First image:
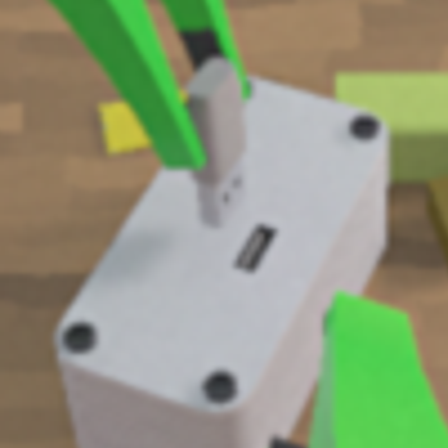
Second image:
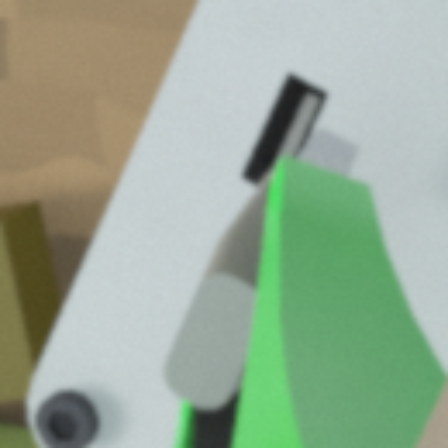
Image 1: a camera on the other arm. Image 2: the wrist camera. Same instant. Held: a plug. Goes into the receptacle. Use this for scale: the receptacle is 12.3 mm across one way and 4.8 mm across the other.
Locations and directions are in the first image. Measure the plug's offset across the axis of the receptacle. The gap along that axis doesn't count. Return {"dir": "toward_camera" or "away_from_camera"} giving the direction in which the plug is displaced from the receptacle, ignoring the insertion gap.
{"dir": "away_from_camera"}
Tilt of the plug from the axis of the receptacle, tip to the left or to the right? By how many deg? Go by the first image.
right, 1°
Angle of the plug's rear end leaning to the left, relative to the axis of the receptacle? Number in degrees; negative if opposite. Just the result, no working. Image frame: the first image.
1
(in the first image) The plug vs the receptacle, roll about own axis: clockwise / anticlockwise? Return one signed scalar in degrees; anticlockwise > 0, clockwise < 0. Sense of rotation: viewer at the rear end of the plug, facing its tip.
0
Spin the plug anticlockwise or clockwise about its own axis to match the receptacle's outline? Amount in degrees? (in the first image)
0°
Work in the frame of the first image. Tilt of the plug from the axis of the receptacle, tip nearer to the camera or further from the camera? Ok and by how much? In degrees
nearer, 10°
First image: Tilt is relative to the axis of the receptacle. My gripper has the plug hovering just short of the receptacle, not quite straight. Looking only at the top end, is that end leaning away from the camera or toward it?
Away from the camera.
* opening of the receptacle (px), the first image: (255, 248)
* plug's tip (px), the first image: (223, 210)
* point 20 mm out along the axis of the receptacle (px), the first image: (251, 182)
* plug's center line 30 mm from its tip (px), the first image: (211, 87)
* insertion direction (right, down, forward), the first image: [0.01, 0.68, 0.73]
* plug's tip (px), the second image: (317, 187)
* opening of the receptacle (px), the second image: (284, 135)
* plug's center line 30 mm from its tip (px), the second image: (221, 329)
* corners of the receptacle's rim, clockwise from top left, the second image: (288, 70), (330, 92), (280, 200), (239, 177)
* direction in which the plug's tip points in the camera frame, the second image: [0.28, -0.28, 0.92]
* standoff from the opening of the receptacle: 8.7 mm
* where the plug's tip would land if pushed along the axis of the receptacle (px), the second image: (342, 168)
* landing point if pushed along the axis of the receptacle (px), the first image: (226, 237)
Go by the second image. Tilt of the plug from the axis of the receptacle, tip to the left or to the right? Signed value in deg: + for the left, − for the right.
1
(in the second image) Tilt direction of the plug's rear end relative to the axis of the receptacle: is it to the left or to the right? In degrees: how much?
right, 1°
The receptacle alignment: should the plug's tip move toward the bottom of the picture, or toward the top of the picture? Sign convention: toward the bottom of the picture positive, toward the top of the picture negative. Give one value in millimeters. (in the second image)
-3.0
